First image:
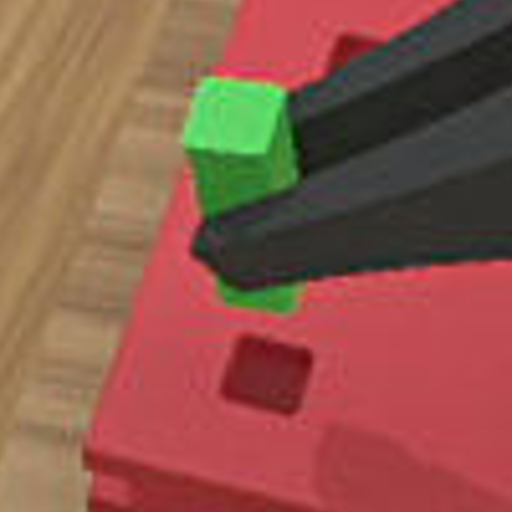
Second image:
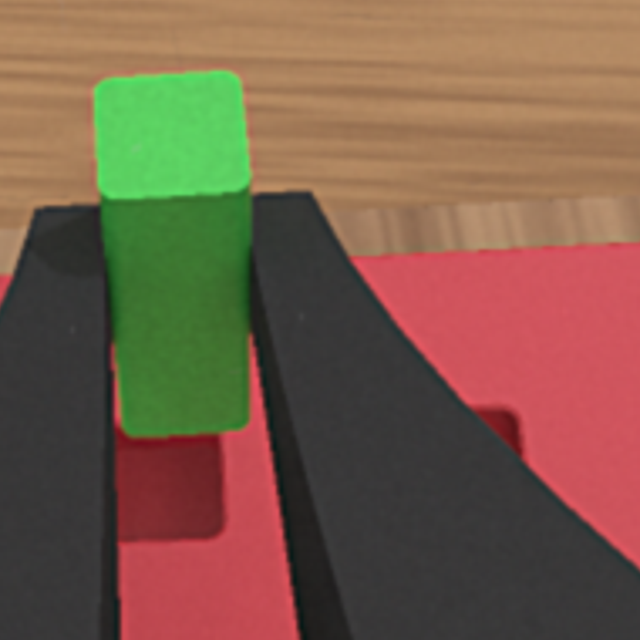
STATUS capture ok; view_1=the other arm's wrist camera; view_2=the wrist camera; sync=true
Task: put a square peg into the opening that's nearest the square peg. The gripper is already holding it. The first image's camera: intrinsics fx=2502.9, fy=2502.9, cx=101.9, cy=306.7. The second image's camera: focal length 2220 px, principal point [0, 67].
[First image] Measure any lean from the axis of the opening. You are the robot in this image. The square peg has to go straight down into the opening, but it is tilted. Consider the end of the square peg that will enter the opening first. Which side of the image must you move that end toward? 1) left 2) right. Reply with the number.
1
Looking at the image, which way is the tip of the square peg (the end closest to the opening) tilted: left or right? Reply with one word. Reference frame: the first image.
right
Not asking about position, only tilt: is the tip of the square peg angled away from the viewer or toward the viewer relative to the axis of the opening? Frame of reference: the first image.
Toward
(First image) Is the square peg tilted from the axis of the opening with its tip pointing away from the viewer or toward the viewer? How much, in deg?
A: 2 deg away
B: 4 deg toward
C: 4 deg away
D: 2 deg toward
B
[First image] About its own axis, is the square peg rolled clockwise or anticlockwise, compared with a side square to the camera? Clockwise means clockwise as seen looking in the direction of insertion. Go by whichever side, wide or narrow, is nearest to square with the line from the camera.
Clockwise
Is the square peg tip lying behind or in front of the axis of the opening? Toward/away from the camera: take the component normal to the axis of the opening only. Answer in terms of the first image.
Behind
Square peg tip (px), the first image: [263, 277]
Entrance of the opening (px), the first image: [267, 373]
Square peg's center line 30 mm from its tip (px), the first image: [234, 127]
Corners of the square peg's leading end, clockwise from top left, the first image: [235, 239], [312, 250], [293, 316], [214, 304]
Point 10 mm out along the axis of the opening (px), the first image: [269, 335]
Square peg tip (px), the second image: [182, 377]
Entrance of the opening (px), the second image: [160, 480]
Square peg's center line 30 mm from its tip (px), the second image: [171, 152]
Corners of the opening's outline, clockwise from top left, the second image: [98, 425], [218, 419], [224, 536], [101, 541]
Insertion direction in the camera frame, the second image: [0.12, 0.49, 0.86]
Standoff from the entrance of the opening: 18.8 mm
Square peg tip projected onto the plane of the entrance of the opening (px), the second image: [193, 459]
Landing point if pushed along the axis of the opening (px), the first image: [261, 352]
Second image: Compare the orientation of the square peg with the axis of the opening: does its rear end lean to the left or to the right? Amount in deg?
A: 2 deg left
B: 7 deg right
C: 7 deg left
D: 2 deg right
D
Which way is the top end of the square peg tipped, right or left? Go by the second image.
It's tipped right.
